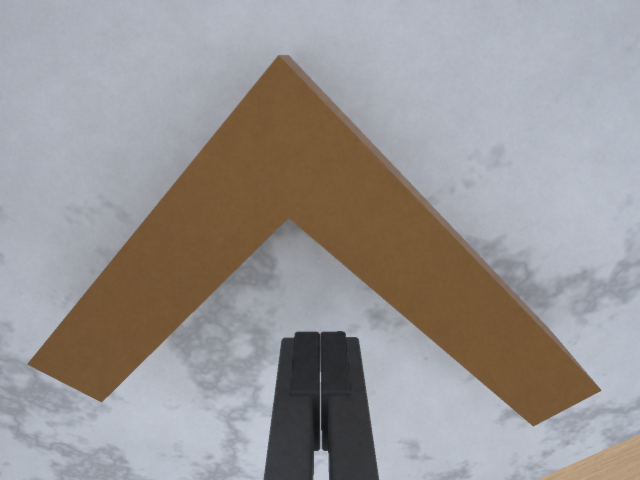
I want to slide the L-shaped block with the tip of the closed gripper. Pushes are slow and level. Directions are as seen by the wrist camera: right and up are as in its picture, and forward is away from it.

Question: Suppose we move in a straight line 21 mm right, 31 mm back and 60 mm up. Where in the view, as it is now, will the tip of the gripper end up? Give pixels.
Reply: (405, 160)

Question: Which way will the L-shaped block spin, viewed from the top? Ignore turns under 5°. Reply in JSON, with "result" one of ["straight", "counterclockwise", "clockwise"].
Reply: {"result": "counterclockwise"}

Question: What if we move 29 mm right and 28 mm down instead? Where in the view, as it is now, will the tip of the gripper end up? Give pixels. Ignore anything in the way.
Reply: (405, 444)

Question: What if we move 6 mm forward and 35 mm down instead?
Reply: (320, 453)

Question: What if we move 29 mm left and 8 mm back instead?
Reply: (227, 368)

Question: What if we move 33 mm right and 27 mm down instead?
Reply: (419, 439)

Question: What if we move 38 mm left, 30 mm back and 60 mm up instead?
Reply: (169, 162)
